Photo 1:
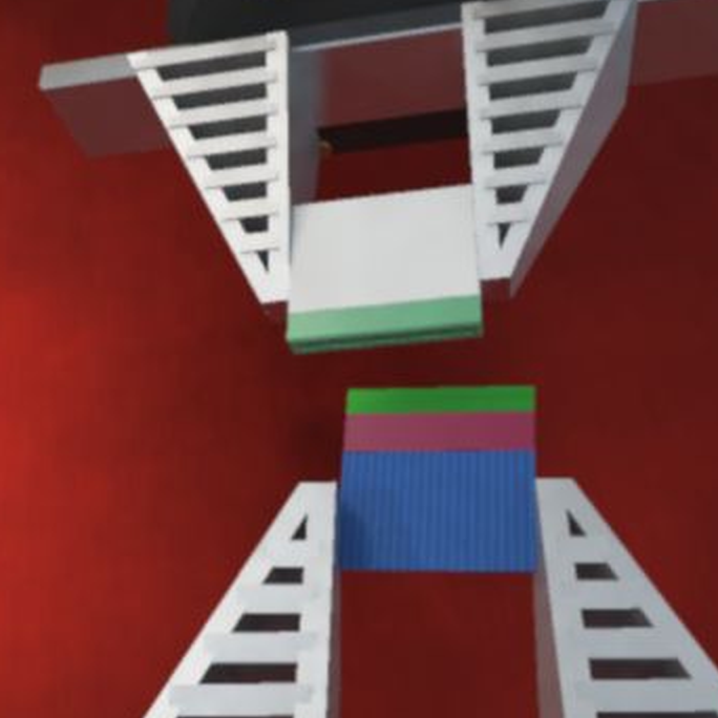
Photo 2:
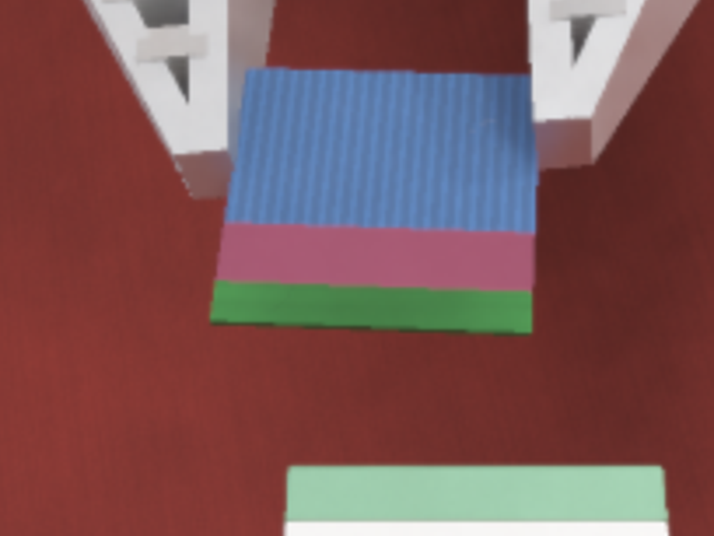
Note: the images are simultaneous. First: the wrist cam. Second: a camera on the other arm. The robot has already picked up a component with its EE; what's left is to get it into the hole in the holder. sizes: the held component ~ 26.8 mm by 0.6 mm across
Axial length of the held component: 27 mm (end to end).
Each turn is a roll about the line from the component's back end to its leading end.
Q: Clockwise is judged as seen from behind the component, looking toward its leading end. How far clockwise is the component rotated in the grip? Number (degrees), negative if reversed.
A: -6
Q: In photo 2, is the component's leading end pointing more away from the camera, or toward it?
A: toward
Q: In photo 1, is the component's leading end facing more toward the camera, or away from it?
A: away
